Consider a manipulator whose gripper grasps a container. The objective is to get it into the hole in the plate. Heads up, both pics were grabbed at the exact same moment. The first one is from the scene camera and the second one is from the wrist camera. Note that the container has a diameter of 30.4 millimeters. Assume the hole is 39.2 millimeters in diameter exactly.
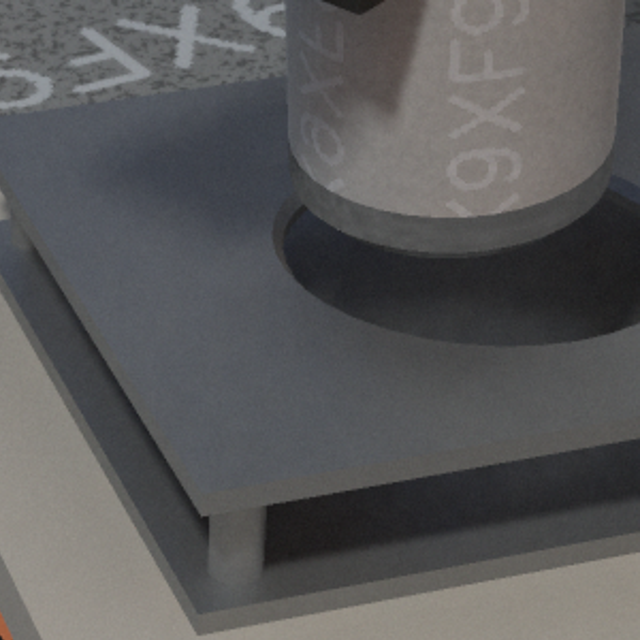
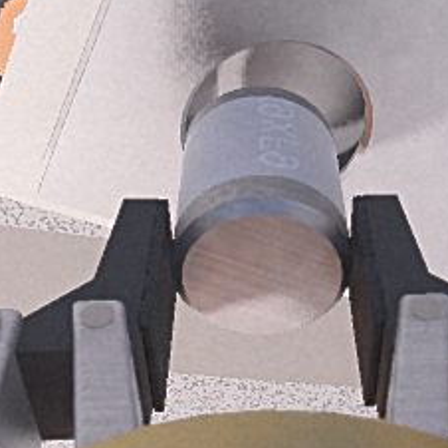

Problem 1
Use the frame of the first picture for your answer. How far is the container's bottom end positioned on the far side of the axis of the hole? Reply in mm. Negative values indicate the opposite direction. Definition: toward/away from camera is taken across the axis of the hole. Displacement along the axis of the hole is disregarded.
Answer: -3.3
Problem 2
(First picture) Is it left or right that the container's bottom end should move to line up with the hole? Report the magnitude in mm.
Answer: right, 3.7 mm
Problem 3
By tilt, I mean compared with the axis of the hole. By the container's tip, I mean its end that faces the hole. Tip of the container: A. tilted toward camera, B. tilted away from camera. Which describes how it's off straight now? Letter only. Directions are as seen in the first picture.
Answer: B
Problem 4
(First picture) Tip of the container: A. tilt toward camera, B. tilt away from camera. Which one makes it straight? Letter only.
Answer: A
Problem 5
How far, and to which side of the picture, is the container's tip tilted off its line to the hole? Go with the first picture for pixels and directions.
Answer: 3° to the right
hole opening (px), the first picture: (481, 239)
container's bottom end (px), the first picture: (448, 181)
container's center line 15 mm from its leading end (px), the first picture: (452, 43)
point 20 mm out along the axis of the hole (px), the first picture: (501, 52)
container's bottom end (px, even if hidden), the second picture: (259, 148)
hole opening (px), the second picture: (278, 131)
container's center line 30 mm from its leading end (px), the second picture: (261, 242)
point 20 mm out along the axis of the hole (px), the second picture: (293, 184)
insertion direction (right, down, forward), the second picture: [-0.15, -0.61, 0.78]
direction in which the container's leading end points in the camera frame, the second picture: [-0.03, -0.63, 0.78]
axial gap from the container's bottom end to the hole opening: 7.8 mm
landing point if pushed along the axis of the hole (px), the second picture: (255, 128)
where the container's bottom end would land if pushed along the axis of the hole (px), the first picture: (441, 252)
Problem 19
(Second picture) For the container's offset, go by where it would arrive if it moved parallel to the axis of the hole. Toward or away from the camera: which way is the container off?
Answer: Toward the camera
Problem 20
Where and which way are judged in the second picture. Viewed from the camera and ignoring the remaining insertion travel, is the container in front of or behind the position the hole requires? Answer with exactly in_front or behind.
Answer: in_front
